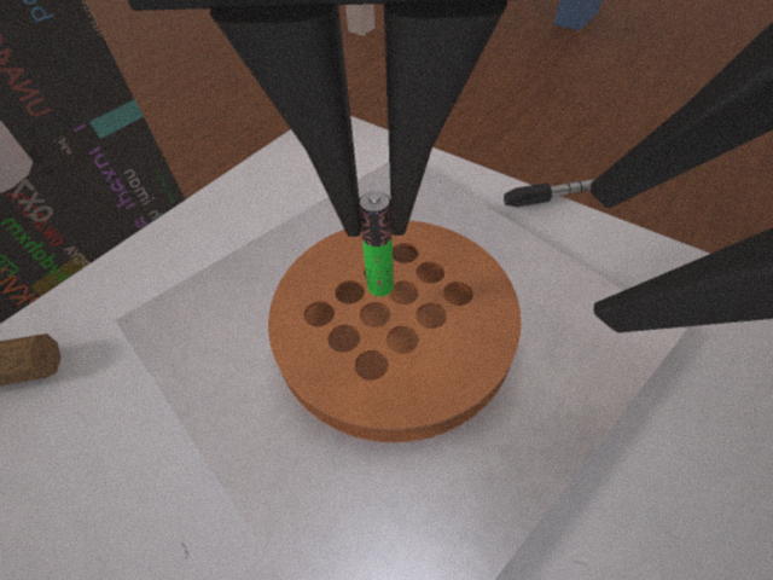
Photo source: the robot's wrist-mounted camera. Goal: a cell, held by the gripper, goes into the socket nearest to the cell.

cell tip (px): (380, 286)
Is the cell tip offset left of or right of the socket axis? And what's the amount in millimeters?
3.2 mm right
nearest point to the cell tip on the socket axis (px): (372, 292)
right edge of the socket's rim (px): (390, 313)
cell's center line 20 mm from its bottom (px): (378, 252)
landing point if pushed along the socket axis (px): (382, 308)
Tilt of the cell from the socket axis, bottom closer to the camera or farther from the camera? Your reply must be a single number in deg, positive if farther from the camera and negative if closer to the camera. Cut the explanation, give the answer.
-0.2
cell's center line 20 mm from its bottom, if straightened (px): (378, 252)
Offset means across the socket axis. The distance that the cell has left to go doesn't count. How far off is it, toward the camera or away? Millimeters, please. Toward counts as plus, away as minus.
-2.6 mm
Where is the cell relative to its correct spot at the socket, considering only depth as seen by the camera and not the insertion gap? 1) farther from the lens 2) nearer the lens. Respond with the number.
1
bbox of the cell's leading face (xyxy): [368, 277, 393, 296]
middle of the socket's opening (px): (375, 314)
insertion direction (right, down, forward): [0.02, 0.62, 0.78]
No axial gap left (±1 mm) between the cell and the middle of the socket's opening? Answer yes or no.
no
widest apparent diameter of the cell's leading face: 25 px
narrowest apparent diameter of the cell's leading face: 20 px
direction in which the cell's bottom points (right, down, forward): [0.02, 0.63, 0.78]
